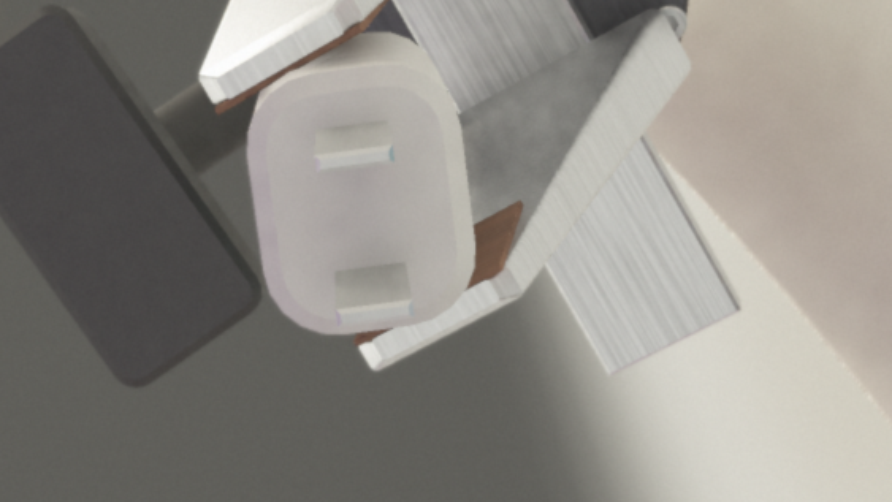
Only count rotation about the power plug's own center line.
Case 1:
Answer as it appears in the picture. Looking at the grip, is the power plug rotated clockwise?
yes

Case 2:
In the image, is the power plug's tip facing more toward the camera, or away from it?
toward

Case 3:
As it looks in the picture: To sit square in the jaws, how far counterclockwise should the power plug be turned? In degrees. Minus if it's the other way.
+23

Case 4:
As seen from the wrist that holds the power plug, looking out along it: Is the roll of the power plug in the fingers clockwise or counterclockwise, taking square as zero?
counterclockwise
